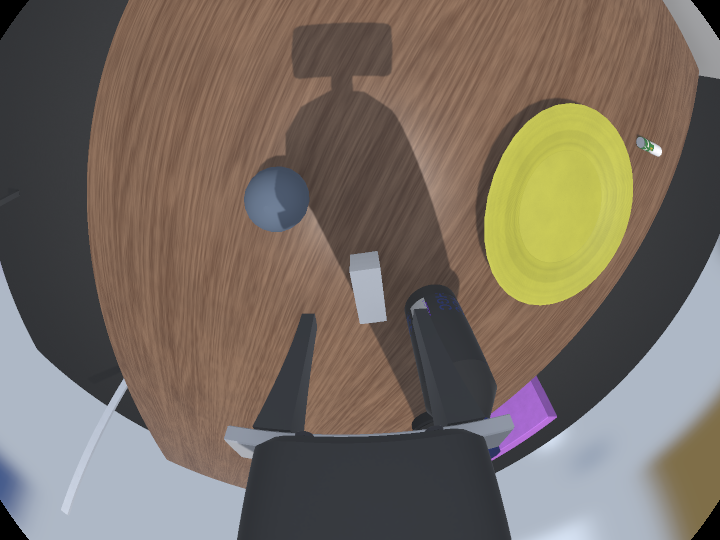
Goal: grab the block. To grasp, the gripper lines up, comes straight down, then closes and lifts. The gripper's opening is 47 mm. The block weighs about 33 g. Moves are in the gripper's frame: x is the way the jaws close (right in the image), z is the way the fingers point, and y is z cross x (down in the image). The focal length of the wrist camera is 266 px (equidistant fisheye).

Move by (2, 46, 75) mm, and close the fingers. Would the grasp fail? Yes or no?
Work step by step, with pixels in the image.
Open fingertips: (337, 302) and (395, 300)
Their height above the table: 31 mm
Way in: clear.
Between the pads: nothing. They close 2 mm short of it.
Answer: Yes
